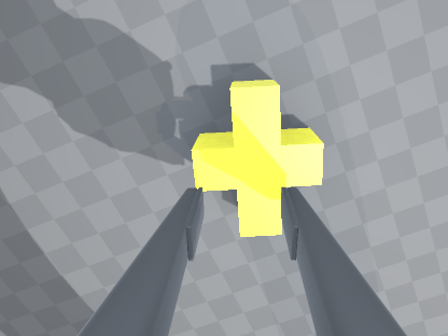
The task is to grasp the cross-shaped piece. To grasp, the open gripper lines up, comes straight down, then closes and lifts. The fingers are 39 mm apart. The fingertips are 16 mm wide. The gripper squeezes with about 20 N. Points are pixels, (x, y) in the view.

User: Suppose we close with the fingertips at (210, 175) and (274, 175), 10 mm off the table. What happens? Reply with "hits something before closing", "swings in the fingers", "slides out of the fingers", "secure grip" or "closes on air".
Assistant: hits something before closing
